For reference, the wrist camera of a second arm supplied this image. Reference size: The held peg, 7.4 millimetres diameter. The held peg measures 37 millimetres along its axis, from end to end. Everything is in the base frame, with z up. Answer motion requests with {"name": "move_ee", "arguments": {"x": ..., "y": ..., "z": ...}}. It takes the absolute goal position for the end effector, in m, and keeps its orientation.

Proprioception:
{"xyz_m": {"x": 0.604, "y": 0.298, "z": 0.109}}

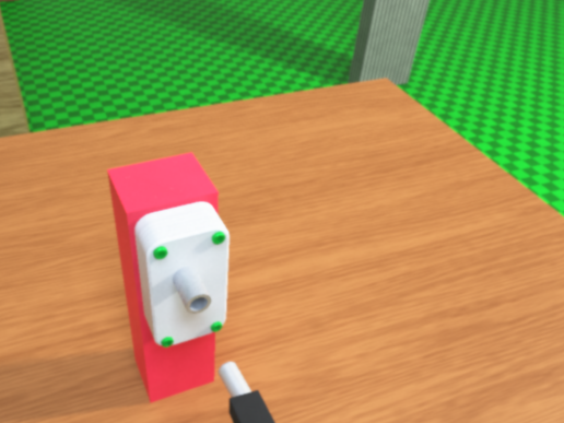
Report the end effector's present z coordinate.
0.109 m
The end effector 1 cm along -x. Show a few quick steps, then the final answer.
Now at {"x": 0.604, "y": 0.298, "z": 0.109}
Move by {"x": -0.010, "y": 0.000, "z": 0.000}
x: 0.604 - 0.010 = 0.594
y: 0.298 + 0.000 = 0.298
z: 0.109 + 0.000 = 0.109
Answer: {"name": "move_ee", "arguments": {"x": 0.594, "y": 0.298, "z": 0.109}}
